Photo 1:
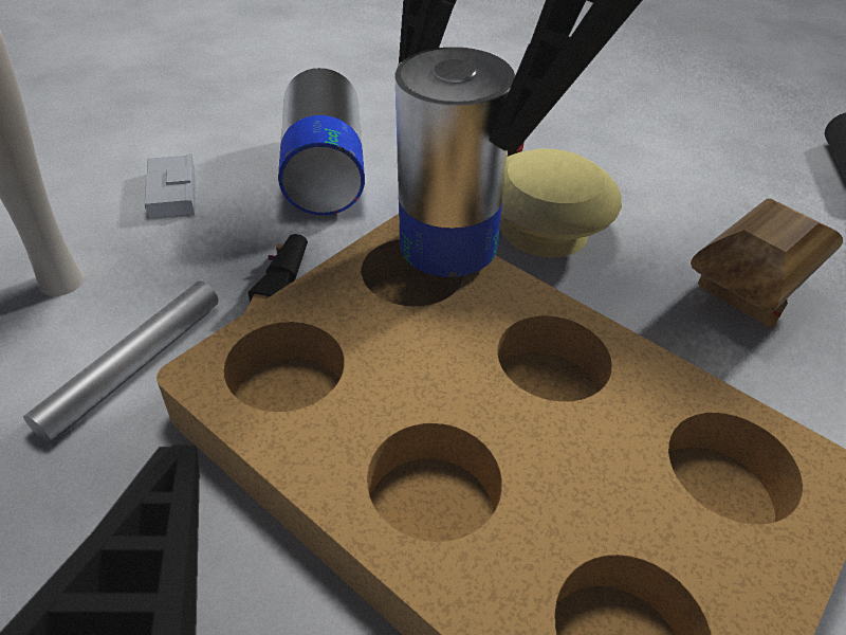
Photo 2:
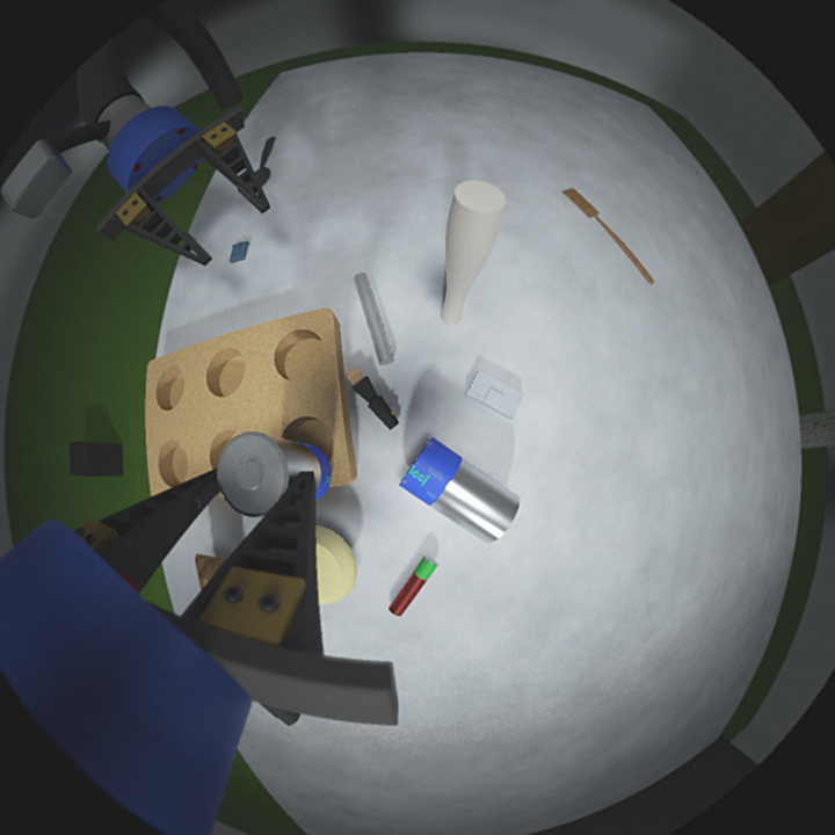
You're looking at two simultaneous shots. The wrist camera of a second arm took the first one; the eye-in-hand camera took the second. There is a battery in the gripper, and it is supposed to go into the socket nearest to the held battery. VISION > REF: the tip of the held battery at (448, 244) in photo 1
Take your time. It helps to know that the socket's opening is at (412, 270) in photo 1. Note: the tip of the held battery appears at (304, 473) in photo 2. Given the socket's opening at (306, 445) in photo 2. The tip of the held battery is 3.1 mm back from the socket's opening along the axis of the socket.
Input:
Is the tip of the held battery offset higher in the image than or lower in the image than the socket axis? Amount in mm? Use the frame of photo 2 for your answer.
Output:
lower, 15.9 mm

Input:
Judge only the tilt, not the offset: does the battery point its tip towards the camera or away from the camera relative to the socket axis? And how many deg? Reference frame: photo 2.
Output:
away, 1°

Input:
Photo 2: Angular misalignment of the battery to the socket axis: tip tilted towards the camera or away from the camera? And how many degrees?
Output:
away, 1°

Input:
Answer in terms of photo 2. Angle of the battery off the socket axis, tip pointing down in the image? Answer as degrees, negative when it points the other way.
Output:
3

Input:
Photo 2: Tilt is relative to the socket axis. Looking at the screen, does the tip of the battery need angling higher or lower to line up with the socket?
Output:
Higher
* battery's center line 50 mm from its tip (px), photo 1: (453, 109)
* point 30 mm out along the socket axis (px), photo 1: (416, 194)
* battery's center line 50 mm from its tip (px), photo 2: (263, 474)
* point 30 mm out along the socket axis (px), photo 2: (284, 443)
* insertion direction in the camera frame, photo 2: [0.00, 0.11, 0.99]
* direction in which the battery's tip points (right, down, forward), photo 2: [-0.02, 0.17, 0.99]
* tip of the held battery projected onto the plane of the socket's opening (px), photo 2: (306, 473)
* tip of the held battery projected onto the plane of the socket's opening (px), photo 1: (447, 251)
